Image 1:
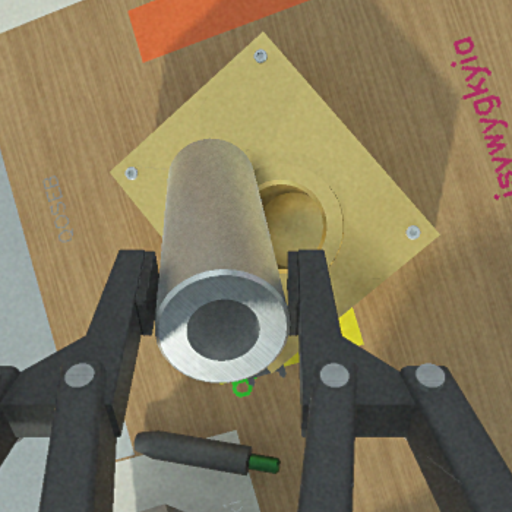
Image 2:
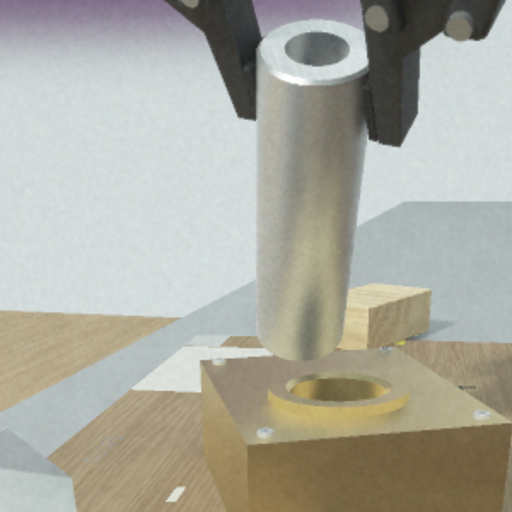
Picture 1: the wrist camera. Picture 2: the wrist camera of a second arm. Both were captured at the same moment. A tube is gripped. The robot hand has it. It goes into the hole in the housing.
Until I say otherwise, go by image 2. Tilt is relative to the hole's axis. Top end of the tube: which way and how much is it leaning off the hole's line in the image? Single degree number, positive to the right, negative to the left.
3°
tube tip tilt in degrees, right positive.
-3
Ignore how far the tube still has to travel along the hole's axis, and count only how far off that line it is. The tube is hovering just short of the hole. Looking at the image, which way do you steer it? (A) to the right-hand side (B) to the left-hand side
A
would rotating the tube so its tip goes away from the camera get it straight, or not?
no
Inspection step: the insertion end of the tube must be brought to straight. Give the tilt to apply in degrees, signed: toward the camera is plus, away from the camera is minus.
32°
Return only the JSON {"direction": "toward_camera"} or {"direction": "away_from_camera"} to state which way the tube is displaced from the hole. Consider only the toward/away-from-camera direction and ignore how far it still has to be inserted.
{"direction": "away_from_camera"}
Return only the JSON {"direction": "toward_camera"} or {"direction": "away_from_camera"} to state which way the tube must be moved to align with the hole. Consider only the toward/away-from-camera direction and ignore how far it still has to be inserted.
{"direction": "toward_camera"}
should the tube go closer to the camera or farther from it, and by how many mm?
closer to the camera, 19.4 mm
